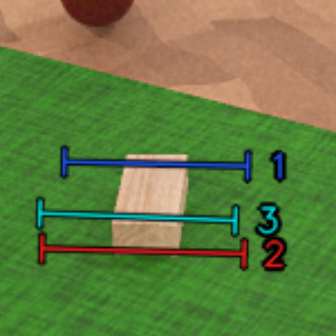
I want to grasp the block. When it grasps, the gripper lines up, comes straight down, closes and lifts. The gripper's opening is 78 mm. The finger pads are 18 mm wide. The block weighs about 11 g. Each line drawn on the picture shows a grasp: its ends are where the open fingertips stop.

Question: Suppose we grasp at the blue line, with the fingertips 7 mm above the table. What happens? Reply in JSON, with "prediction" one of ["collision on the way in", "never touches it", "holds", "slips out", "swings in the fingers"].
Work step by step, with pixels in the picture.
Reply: Open fingertips: (64, 161) and (247, 166)
Way in: clear.
The fingers overlap it by 8 mm from their tips.
Width at the pads: 24 mm
Once gripped, the pads press on it head-on.
Weight: about 11 g
Center of mass: (151, 203), 26 mm horizontally from the middle of where it's gripped
The pads can hold that.
Answer: {"prediction": "holds"}
